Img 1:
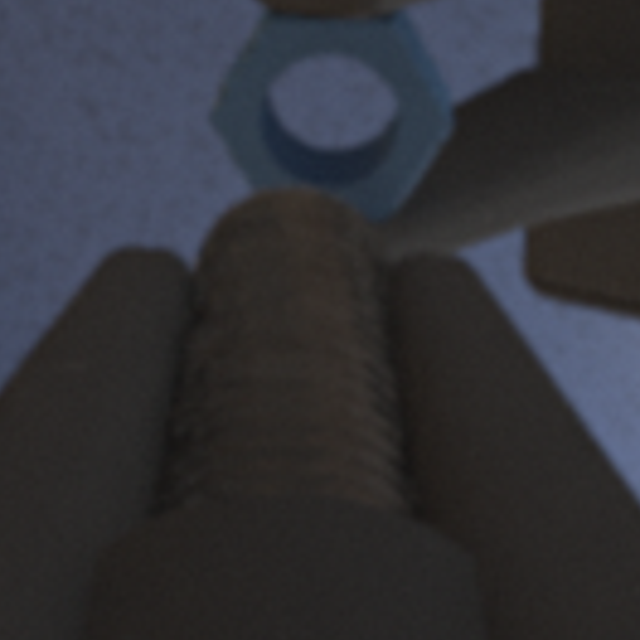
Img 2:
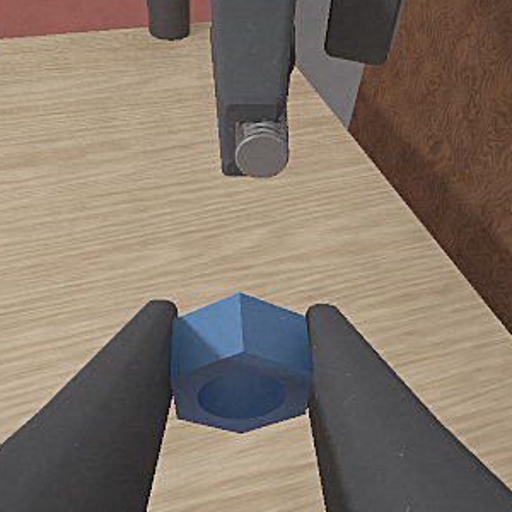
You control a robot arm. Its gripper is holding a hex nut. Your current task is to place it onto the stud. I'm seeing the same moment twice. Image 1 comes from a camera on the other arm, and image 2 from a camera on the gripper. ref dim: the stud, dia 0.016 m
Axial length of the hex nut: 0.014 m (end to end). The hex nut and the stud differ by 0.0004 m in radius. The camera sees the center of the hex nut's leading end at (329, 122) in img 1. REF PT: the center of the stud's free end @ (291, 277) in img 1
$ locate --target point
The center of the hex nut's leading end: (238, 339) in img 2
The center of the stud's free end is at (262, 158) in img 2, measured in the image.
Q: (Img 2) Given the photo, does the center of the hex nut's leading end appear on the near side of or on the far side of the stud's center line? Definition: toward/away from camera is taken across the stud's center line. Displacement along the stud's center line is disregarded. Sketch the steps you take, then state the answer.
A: Img 2: leading end at (238, 339), stud at (262, 158)
Img 1: leading end at (329, 122), stud at (291, 277)
Let g be the gap along the axis, d the offset away from img 2's camera, and s the offset to the right in img 2
s ≈ -5.1 mm
In img 2 it looks 35.6 mm out along the axis: 0.61 g + 0.79 d + 0.02 s = 35.6
In img 1 it looks 4.2 mm across the axis (right is positive): -1.0 d + 0.02 s = 4.2
Solving: g = 64.1 mm, d = -4.3 mm
=> Near side
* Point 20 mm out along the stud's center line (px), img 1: (293, 197)
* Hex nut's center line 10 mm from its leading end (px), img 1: (333, 96)
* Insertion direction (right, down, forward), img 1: [-0.03, 0.34, -0.94]
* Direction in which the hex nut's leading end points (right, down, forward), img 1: [-0.10, 0.41, -0.91]
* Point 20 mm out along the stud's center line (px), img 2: (262, 206)
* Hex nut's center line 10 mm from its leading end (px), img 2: (241, 381)
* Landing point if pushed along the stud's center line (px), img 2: (244, 145)
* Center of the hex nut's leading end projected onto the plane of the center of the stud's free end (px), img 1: (343, 338)
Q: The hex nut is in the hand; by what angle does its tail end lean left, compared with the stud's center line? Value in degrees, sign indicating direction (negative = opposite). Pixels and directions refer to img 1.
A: -4
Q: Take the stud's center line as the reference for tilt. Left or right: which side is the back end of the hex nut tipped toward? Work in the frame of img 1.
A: Right
